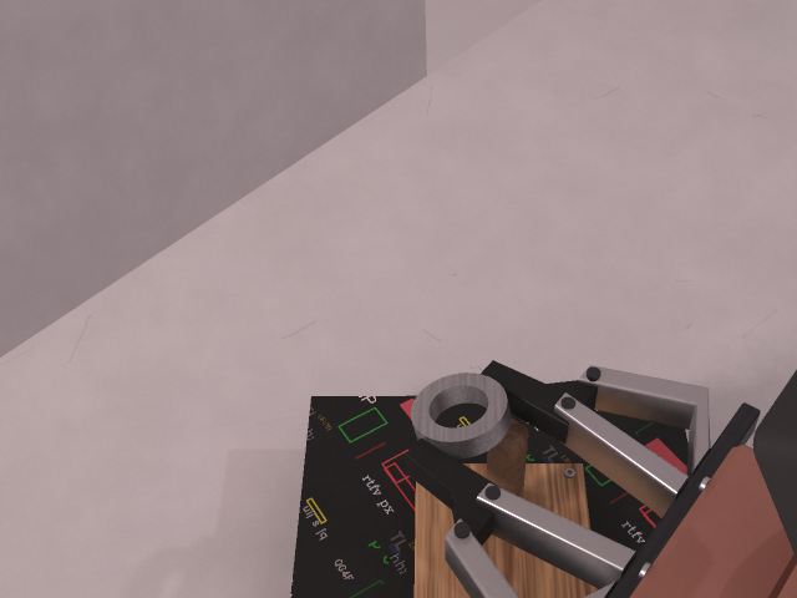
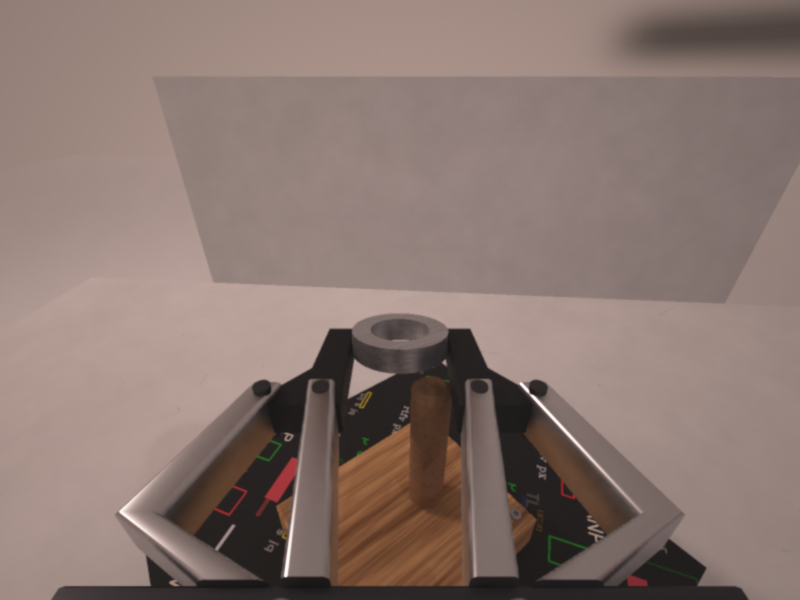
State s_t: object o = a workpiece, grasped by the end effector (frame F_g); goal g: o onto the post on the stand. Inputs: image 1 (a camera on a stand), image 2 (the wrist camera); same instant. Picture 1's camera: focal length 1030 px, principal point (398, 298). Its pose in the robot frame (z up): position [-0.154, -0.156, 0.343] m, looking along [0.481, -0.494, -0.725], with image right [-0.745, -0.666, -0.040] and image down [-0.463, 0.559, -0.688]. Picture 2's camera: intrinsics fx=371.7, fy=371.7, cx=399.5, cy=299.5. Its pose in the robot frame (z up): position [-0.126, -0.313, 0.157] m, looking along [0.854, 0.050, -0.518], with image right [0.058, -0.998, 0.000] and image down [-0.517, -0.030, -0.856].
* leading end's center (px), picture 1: (463, 423)
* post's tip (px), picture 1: (508, 429)
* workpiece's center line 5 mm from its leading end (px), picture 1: (460, 412)
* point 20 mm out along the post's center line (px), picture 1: (510, 390)
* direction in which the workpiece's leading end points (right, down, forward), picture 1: [0.22, 0.78, 0.59]
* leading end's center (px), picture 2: (399, 351)
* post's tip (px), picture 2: (432, 386)
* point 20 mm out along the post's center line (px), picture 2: (435, 333)
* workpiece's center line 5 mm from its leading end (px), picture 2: (400, 337)
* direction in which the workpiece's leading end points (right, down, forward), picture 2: [-0.01, 0.95, 0.30]
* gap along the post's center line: 4.9 mm
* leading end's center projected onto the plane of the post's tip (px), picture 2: (399, 362)
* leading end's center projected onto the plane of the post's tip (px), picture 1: (463, 433)

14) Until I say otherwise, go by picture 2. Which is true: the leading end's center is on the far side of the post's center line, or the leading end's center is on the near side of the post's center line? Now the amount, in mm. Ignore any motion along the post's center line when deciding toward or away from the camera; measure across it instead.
far side, 10.1 mm

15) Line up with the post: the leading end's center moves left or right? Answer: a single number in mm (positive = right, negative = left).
10.4

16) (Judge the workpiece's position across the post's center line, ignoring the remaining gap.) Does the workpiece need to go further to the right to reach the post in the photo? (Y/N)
Y

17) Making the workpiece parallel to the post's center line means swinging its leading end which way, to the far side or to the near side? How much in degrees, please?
far side, 14°

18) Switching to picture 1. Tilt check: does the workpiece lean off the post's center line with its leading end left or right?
right
